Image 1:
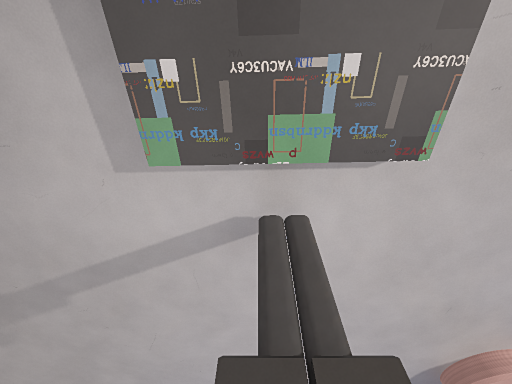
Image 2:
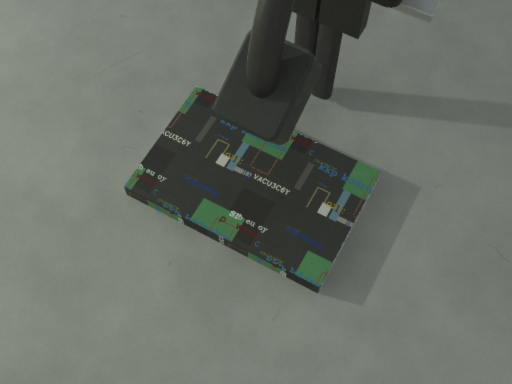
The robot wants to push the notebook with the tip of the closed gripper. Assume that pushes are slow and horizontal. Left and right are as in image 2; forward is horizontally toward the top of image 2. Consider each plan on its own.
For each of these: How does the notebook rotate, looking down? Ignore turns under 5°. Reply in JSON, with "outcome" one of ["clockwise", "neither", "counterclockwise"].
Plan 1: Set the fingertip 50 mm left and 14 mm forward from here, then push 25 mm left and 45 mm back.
{"outcome": "counterclockwise"}
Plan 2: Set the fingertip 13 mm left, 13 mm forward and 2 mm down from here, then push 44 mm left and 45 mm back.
{"outcome": "counterclockwise"}
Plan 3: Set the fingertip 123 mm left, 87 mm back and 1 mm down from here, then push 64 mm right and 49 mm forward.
{"outcome": "clockwise"}
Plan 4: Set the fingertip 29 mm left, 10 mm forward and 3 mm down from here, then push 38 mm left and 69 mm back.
{"outcome": "counterclockwise"}
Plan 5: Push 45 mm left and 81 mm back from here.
{"outcome": "neither"}
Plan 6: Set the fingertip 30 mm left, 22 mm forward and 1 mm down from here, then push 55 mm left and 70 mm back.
{"outcome": "counterclockwise"}
